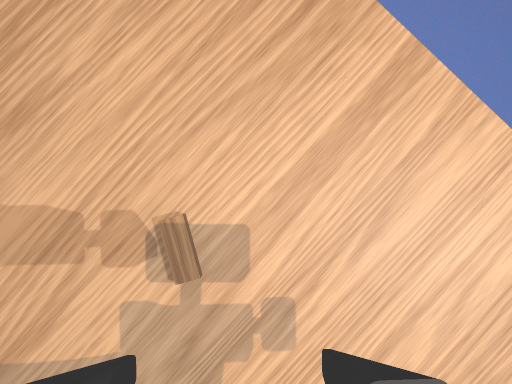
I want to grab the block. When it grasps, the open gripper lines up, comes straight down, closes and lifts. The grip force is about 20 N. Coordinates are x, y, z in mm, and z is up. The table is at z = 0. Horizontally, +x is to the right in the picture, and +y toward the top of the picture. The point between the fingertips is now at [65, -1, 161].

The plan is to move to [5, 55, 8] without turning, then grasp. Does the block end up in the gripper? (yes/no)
yes
